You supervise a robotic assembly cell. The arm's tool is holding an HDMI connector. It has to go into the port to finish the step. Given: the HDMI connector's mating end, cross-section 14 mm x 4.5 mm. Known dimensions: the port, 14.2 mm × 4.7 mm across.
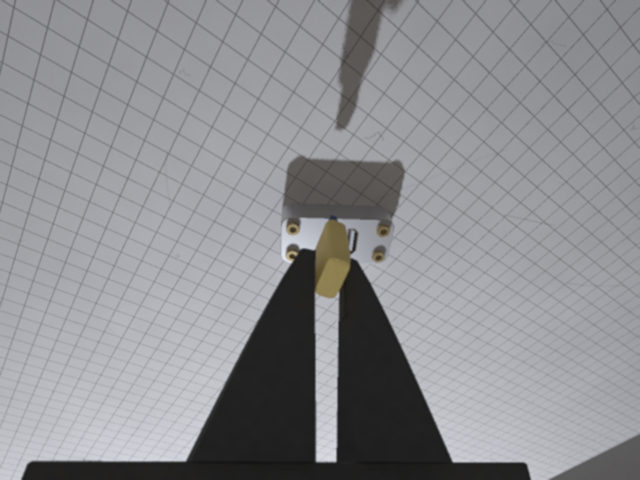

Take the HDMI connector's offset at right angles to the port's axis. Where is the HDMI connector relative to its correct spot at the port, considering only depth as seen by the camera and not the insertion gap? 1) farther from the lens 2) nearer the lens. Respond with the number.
2
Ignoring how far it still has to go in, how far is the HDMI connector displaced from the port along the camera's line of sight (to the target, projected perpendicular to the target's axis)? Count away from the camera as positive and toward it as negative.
-15 mm
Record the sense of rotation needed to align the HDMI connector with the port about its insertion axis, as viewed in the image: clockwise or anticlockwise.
anticlockwise
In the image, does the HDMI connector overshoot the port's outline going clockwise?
Yes.
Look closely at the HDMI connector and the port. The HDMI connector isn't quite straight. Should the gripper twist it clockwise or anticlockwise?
anticlockwise
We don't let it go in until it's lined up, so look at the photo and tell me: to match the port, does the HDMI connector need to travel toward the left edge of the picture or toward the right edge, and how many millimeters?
Toward the right edge, 9 mm
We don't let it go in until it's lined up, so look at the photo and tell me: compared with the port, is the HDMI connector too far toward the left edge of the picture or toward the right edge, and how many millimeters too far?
Toward the left edge, 9 mm
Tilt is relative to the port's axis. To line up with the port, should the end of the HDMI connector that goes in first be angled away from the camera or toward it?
toward
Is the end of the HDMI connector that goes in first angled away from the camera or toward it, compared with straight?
away
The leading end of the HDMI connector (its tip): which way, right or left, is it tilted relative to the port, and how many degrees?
Right, 2°
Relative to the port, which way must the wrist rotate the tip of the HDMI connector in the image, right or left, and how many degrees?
Left, 2 degrees
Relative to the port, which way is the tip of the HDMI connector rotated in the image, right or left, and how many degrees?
Right, 2 degrees
